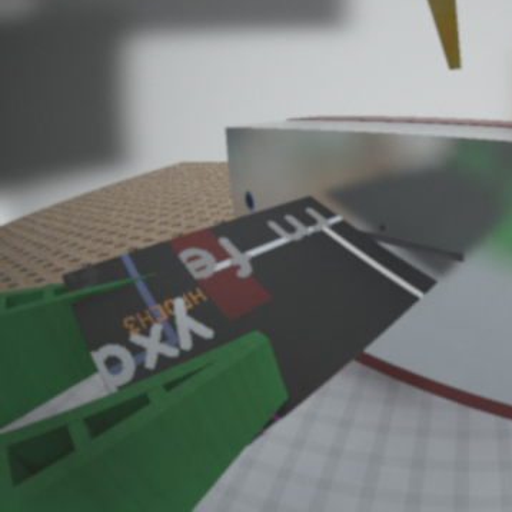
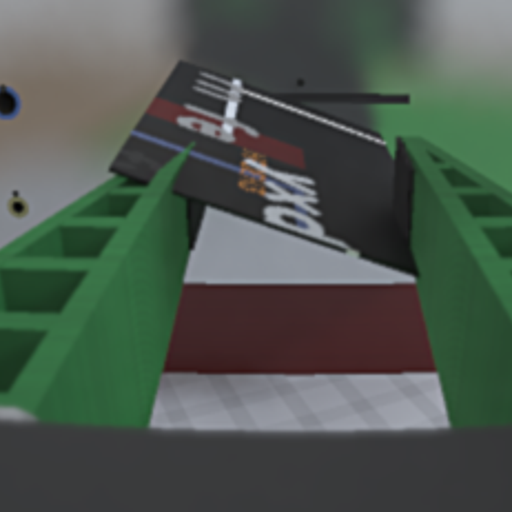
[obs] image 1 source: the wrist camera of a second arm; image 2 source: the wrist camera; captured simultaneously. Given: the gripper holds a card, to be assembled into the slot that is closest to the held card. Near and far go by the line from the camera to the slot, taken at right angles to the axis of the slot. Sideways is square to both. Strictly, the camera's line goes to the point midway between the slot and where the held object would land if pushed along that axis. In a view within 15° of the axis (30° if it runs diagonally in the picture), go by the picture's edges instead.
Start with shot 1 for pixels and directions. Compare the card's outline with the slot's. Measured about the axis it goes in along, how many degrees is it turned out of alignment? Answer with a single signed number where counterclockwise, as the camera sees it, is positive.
-21.2 degrees
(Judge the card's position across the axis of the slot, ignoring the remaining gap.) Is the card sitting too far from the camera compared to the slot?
Yes
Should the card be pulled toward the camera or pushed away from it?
pulled
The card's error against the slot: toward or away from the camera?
Away
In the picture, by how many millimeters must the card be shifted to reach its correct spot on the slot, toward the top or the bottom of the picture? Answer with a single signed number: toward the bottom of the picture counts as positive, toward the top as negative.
+3.3 mm
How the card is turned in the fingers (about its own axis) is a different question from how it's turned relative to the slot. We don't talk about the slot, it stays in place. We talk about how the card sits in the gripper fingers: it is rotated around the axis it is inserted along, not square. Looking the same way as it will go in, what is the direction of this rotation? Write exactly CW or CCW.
CW
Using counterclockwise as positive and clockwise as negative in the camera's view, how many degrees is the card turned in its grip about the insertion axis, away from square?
-21.2°
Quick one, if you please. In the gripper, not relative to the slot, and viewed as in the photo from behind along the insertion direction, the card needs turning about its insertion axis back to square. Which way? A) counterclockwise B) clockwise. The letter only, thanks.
A
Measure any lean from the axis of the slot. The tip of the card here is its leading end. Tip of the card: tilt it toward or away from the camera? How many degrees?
Toward, 2.4°
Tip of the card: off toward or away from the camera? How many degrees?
Away, 2.4°
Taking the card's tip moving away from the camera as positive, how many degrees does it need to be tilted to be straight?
-2.4°
